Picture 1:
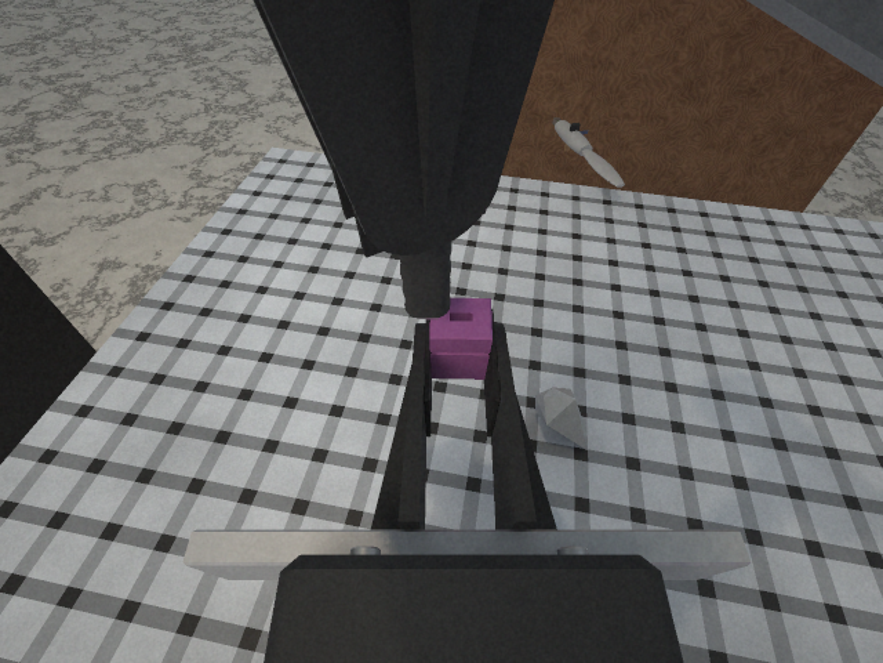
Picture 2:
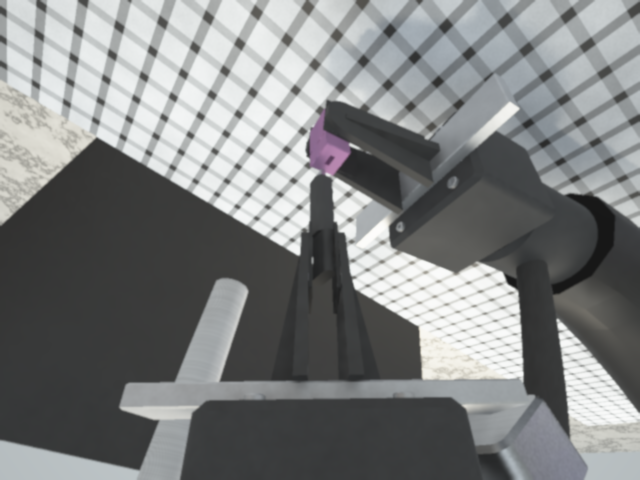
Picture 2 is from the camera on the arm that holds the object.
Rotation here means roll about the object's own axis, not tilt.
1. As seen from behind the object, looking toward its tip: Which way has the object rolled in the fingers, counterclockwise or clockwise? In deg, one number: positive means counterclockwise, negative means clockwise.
-28

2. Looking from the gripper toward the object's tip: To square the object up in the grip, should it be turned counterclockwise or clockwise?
Counterclockwise

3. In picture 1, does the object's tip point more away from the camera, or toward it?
Away

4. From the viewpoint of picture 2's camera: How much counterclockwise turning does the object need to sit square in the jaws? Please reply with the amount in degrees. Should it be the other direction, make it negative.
28

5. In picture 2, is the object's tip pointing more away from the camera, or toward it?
Away
